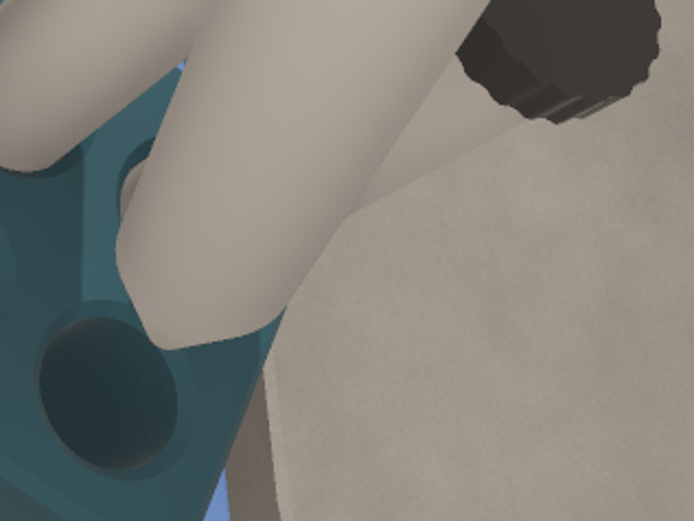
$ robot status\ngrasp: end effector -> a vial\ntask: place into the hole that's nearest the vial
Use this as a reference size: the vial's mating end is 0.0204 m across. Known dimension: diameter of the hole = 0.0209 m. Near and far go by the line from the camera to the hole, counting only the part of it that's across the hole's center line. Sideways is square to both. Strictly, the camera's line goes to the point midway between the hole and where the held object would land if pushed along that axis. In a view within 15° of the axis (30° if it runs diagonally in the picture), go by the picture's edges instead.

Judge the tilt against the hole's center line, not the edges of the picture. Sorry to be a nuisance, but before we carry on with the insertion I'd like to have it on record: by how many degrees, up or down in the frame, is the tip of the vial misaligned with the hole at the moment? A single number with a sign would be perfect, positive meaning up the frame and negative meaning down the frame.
-16.7°

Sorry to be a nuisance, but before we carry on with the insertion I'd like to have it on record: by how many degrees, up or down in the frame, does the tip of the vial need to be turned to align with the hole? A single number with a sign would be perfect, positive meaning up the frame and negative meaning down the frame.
+16.7°

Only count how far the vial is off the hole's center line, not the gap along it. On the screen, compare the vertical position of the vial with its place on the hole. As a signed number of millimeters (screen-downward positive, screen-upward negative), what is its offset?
-3.7 mm

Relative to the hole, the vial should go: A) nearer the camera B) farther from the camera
A

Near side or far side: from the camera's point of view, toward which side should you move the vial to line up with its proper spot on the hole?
Near side

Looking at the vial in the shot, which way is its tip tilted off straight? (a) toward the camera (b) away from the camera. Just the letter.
b

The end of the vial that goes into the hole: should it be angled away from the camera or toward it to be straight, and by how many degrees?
Toward the camera, 13.7°

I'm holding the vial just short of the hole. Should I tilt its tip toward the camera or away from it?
Toward the camera.
